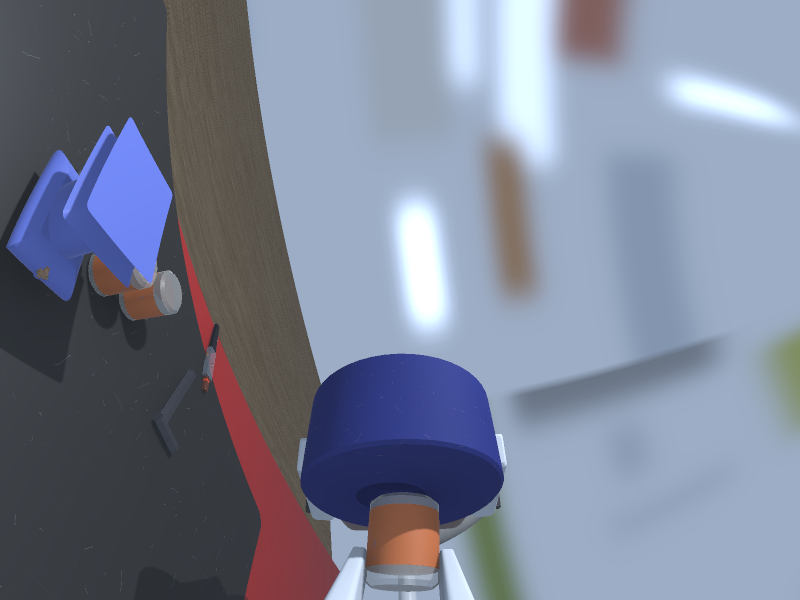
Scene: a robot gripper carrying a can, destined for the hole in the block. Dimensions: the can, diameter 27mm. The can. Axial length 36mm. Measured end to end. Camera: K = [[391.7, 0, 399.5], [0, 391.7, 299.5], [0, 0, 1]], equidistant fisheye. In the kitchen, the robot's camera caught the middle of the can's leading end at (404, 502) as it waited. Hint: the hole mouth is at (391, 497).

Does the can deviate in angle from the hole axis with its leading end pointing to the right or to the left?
right
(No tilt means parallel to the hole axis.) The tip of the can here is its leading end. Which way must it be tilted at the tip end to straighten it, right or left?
left
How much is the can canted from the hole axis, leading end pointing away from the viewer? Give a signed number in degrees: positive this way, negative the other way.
-5
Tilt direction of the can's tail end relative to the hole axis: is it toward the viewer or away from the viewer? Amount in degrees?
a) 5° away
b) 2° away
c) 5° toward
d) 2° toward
a
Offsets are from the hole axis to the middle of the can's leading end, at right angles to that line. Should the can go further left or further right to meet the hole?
left
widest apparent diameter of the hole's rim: 70 px
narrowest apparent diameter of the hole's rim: 29 px
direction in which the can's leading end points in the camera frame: [0.03, -0.66, 0.75]
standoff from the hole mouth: 2.0 mm
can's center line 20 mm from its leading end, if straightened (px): (405, 548)
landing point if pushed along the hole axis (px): (404, 497)
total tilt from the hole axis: 6°
